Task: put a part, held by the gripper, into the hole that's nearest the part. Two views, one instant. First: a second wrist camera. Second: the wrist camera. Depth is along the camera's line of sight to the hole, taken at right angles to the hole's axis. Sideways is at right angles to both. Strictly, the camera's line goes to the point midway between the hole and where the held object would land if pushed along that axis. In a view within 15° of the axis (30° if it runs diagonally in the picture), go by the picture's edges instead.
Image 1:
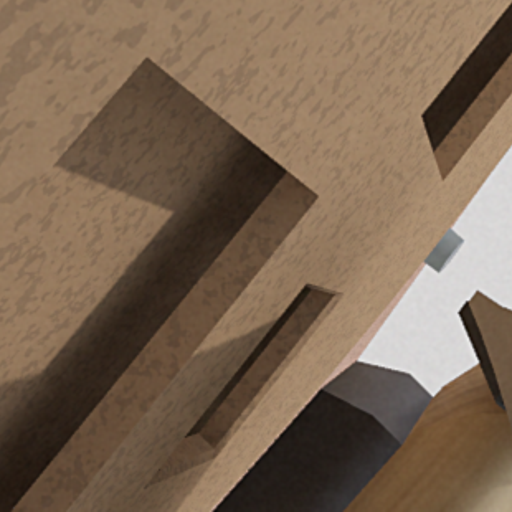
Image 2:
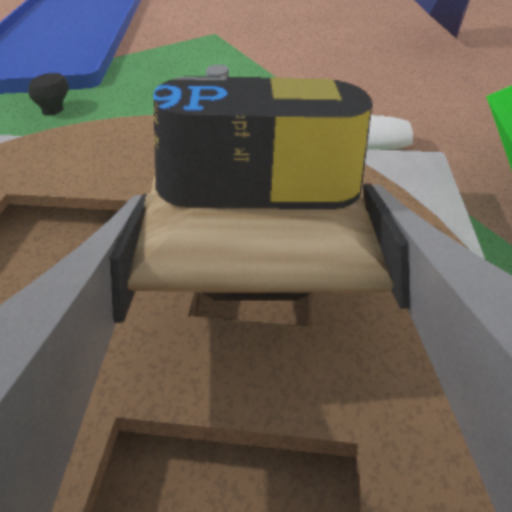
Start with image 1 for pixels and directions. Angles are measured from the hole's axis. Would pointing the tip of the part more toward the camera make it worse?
Yes

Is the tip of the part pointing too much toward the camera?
Yes

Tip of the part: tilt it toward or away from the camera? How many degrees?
Away, 3°

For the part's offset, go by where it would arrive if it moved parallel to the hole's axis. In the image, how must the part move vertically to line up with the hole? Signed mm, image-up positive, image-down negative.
+2 mm

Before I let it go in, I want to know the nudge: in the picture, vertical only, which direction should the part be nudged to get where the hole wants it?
Up

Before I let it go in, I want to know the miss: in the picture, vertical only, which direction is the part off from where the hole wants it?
Down

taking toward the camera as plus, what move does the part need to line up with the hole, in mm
-8 mm

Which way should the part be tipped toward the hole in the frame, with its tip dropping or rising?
dropping

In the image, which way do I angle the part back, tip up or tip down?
Tip down

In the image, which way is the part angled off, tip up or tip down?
Tip up
